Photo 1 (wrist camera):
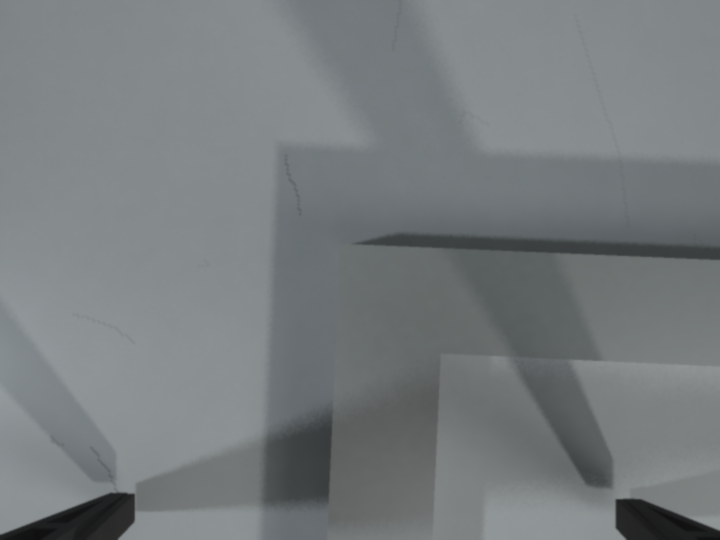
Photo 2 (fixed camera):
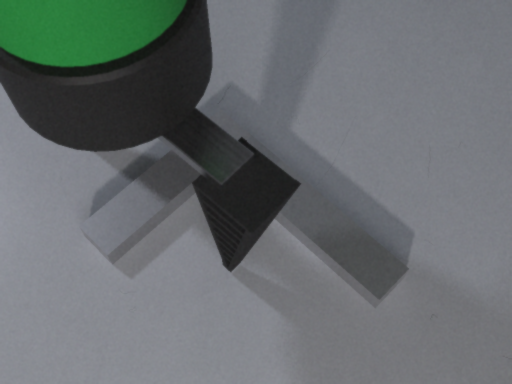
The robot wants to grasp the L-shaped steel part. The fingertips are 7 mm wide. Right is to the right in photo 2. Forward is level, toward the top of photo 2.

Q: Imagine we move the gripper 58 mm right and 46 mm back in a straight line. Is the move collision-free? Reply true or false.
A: false
